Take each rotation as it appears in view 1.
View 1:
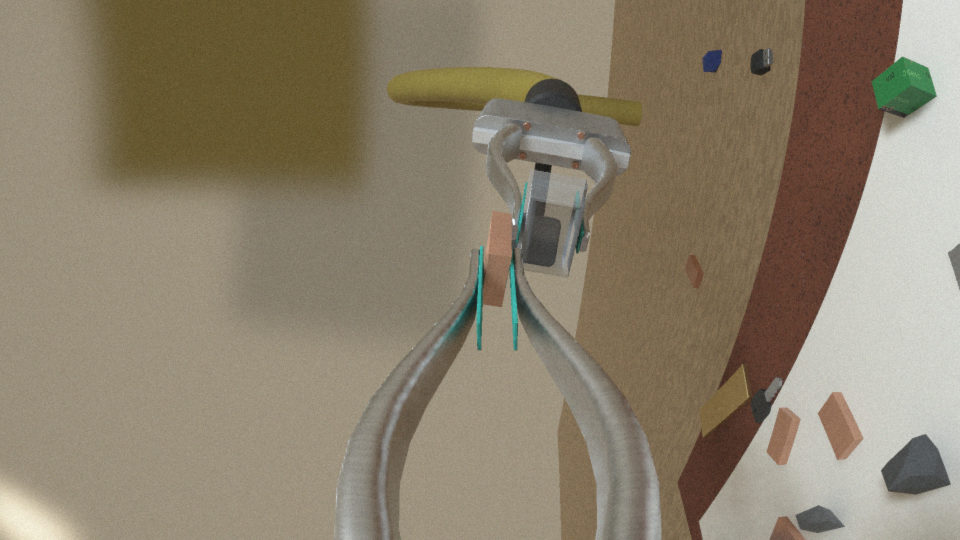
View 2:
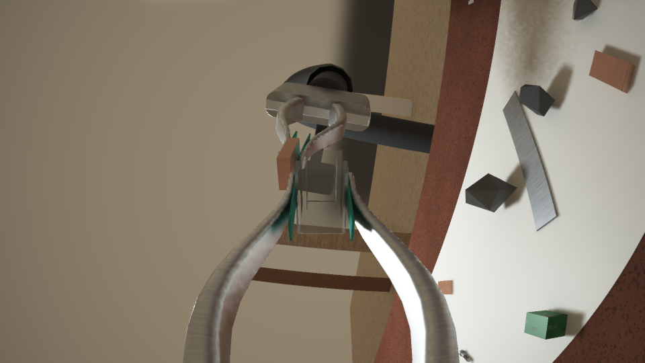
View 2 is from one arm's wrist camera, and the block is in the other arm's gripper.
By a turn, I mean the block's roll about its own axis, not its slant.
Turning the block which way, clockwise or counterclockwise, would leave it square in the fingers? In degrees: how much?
9° counterclockwise

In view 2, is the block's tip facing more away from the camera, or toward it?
Toward
